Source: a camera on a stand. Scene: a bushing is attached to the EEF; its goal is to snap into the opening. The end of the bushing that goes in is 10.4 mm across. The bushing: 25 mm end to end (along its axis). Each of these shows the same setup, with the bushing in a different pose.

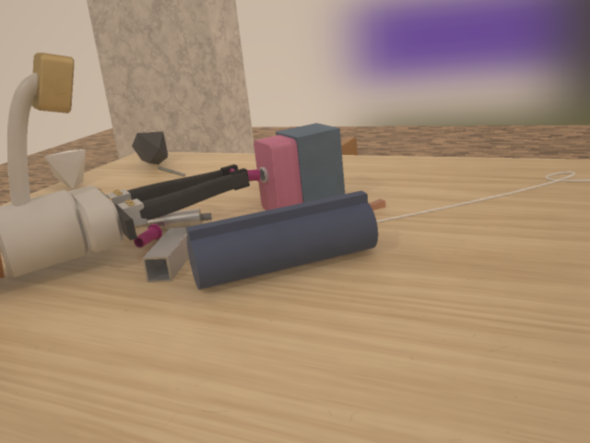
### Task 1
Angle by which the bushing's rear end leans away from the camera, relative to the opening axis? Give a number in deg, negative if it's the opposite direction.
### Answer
6.4
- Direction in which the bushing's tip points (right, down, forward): [0.94, -0.10, 0.34]
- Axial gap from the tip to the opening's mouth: 2 mm

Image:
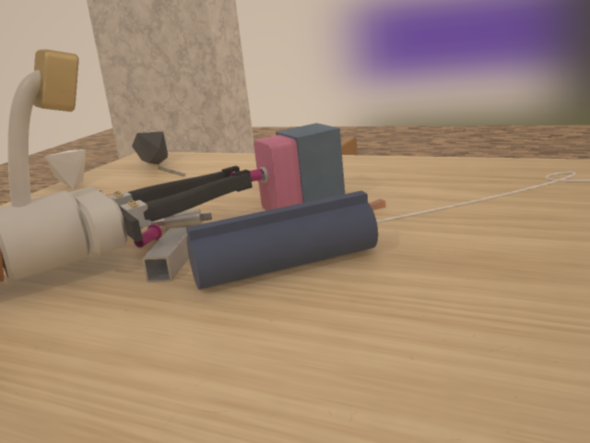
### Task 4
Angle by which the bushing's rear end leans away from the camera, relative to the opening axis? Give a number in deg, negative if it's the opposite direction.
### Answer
2.4
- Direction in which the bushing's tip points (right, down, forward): [0.89, -0.21, 0.40]
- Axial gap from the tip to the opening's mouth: 3 mm

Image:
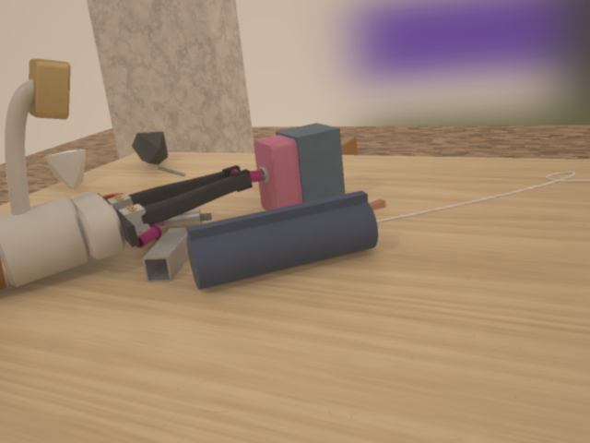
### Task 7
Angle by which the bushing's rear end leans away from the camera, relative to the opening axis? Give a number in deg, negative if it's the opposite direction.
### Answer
-4.5
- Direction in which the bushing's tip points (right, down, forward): [0.86, -0.08, 0.51]
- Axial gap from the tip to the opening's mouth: 3 mm

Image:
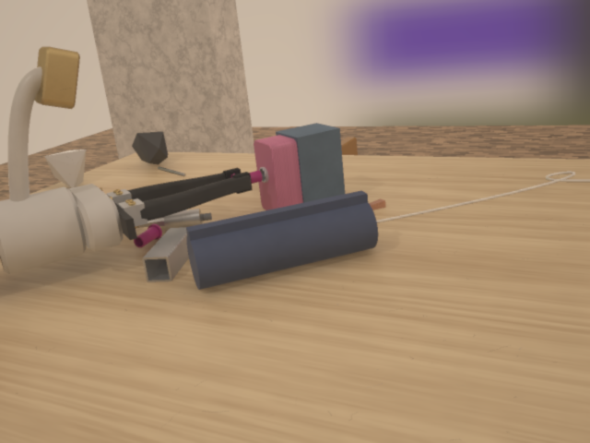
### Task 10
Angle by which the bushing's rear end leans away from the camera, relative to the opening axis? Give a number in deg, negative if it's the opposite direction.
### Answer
0.0
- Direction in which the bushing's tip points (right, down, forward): [0.87, -0.25, 0.43]
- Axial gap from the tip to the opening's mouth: 3 mm

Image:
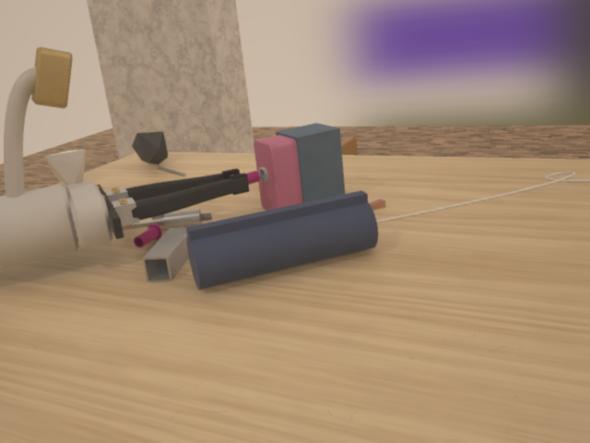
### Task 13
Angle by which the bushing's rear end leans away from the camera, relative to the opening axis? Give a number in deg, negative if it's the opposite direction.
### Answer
-5.9
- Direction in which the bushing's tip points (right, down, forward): [0.81, -0.27, 0.52]
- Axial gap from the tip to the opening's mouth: 5 mm

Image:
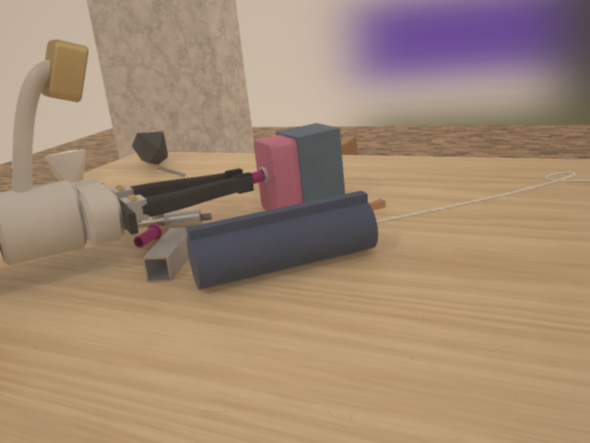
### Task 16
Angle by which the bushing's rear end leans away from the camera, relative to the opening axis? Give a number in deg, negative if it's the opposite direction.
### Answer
0.6
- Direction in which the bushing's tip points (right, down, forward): [0.86, -0.29, 0.42]
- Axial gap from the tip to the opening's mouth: 0 mm
